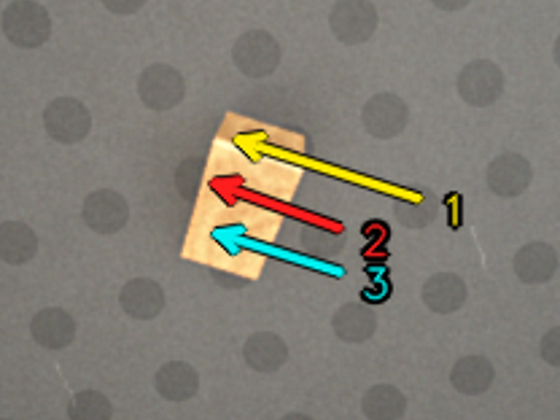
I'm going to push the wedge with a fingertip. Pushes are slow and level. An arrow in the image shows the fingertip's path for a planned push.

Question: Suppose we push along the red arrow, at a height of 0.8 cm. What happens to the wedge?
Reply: It slides, and turns clockwise by about 45° (seen from above).

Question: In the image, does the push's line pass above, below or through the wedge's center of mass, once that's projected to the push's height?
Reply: Below it

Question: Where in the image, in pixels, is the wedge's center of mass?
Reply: [246, 186]

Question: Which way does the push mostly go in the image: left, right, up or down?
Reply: left

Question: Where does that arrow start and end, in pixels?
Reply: From [338, 228] to [215, 183]
